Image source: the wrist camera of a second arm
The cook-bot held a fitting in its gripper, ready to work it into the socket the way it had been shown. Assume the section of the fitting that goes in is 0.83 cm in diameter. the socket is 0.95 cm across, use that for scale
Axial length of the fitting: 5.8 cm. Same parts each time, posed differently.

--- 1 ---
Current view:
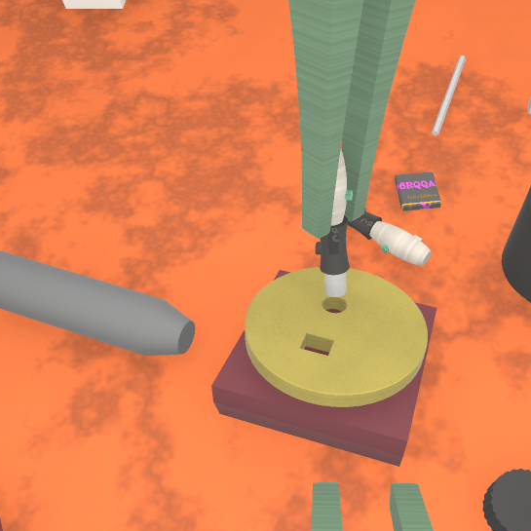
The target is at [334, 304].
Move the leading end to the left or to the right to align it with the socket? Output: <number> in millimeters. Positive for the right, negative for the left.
-0.1

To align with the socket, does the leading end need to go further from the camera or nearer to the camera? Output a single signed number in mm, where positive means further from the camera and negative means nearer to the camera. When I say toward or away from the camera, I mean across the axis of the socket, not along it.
-2.6
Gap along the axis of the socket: 4.3 mm

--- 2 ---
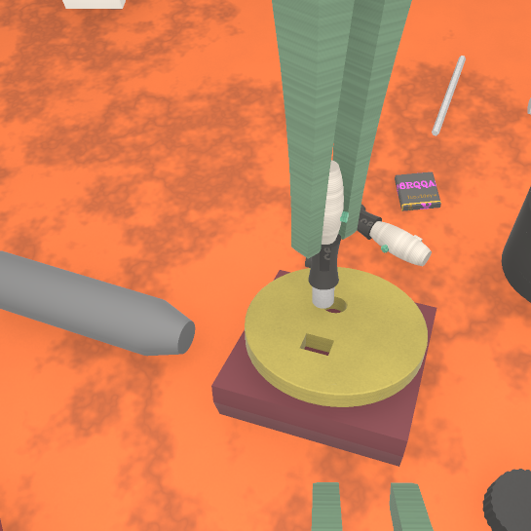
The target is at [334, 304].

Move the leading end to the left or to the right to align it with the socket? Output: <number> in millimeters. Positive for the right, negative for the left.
+4.5

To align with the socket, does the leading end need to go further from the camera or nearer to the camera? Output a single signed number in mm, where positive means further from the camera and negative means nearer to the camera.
+2.1
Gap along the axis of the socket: 2.8 mm

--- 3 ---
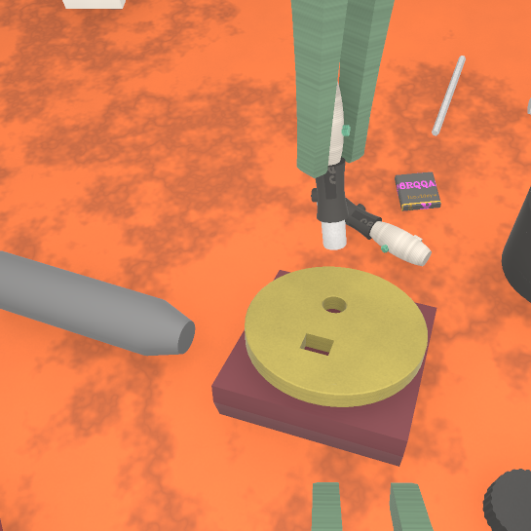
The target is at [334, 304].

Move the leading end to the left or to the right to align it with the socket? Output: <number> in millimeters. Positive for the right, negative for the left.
+2.1

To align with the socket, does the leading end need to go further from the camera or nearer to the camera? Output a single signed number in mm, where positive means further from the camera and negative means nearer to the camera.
-2.3
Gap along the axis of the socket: 26.1 mm

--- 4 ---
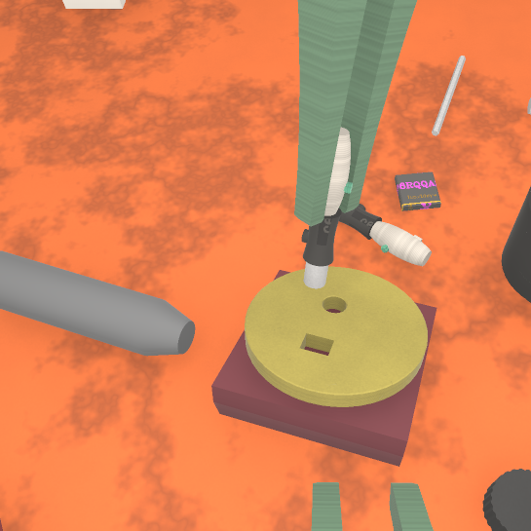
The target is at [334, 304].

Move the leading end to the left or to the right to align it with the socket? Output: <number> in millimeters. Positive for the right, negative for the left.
+8.3

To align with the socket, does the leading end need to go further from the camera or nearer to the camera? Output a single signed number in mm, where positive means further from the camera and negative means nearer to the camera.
+0.6
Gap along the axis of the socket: 10.4 mm

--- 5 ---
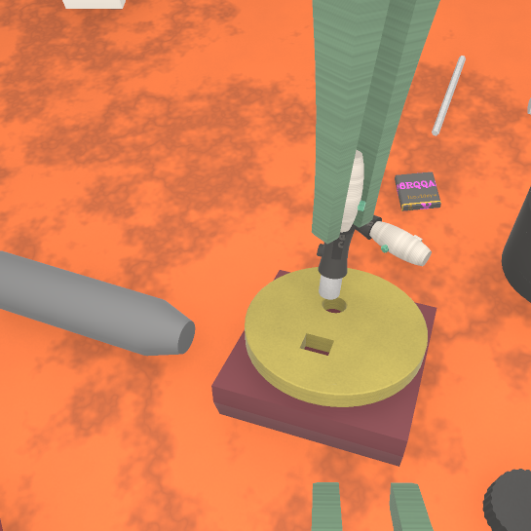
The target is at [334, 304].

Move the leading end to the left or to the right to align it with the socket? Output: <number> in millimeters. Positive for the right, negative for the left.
+2.6

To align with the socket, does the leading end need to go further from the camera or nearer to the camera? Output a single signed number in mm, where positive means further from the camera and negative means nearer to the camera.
-4.6
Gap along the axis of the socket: 1.2 mm

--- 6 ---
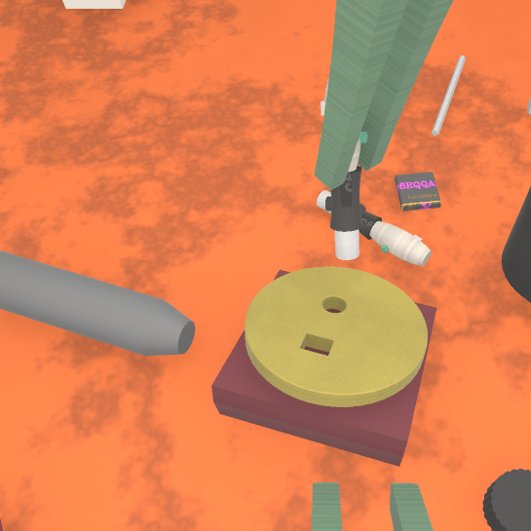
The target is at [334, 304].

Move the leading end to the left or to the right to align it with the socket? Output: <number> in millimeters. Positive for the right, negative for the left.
-2.7

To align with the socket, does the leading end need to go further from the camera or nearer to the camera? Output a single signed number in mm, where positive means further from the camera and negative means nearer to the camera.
+3.4
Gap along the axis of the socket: 26.2 mm

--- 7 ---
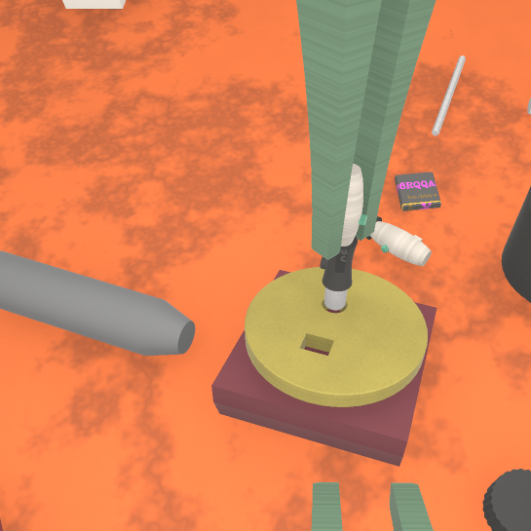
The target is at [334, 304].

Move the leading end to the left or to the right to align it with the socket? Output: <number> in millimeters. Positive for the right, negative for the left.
-0.1

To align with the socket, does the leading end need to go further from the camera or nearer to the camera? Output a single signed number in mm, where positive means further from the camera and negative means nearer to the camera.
+0.1
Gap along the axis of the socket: 0.6 mm
